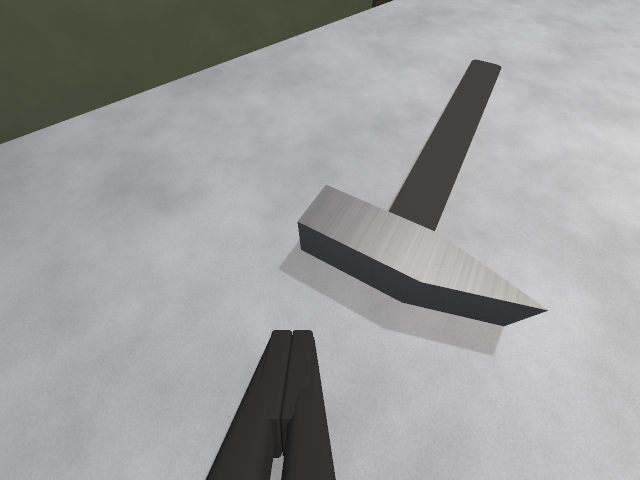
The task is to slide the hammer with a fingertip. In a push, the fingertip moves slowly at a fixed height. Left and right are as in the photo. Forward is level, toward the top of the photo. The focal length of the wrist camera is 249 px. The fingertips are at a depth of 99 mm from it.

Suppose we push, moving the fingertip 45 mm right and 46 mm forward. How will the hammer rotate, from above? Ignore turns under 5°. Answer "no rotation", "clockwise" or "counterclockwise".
no rotation

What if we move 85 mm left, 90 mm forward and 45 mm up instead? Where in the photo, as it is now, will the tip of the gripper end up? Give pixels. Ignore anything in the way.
(97, 104)
